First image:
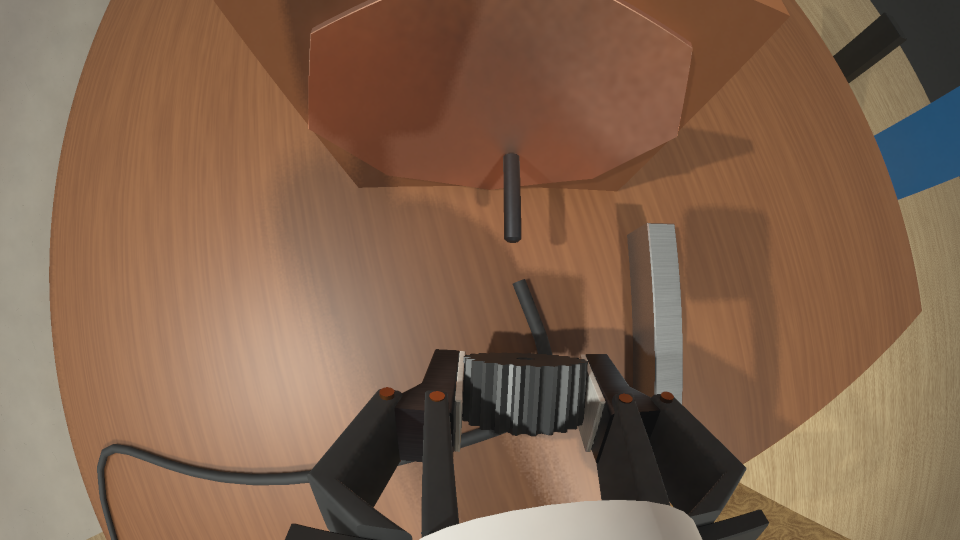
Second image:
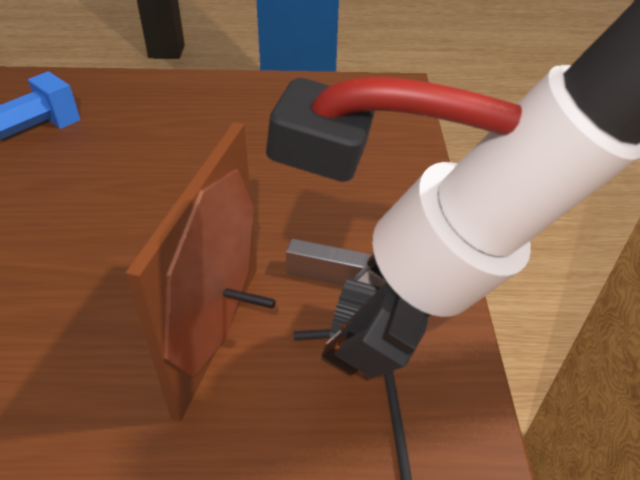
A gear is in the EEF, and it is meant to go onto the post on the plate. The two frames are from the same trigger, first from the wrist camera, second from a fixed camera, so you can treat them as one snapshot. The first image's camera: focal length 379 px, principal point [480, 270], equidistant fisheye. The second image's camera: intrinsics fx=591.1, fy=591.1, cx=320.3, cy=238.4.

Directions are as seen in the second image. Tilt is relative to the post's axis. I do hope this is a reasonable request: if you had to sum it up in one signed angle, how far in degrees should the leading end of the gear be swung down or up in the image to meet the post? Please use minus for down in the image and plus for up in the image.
-3°

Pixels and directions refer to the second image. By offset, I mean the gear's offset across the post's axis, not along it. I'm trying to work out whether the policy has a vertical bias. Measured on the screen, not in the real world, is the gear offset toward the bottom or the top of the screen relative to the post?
Top
